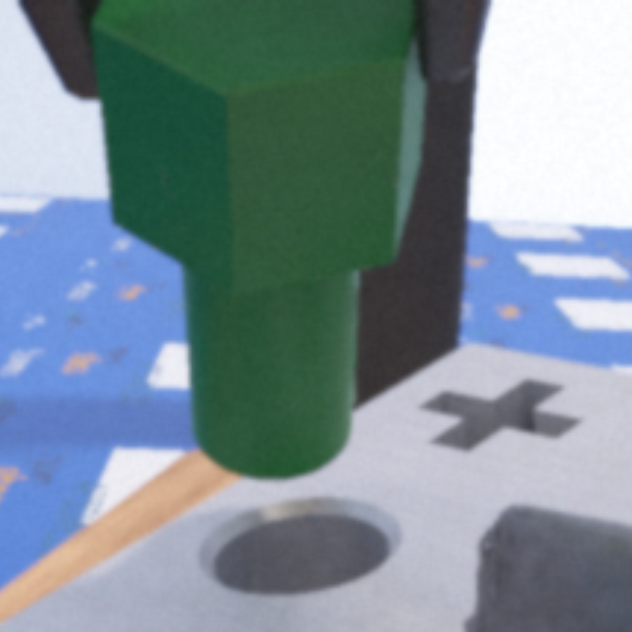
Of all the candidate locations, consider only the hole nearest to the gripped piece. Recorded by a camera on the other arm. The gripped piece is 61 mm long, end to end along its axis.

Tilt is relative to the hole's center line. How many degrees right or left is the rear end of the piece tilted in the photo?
6° right.
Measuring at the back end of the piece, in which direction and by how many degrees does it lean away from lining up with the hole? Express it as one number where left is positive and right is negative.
-6°
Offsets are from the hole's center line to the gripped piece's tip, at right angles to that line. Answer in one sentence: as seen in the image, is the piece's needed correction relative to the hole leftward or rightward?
Its needed correction is rightward.
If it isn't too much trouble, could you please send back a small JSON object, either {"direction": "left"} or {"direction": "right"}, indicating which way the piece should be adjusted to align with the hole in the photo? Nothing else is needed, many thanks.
{"direction": "right"}
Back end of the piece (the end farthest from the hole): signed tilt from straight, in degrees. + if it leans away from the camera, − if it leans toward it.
-21°
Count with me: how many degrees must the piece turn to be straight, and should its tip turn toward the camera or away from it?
21 degrees, toward the camera.
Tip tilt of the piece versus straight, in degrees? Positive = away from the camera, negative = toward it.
+21°
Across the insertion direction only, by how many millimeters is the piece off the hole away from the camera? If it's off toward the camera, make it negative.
+7 mm
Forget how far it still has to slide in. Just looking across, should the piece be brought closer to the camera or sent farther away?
closer
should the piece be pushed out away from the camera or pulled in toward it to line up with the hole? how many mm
pulled in toward the camera, 7 mm
